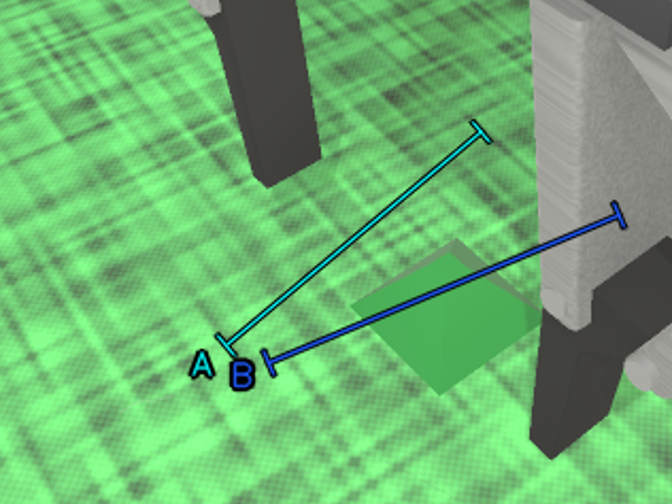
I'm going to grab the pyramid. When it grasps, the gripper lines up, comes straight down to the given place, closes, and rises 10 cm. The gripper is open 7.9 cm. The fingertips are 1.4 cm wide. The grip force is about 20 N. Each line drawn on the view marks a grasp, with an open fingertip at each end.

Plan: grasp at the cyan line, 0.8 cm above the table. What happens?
The fingers miss it, and close on air.
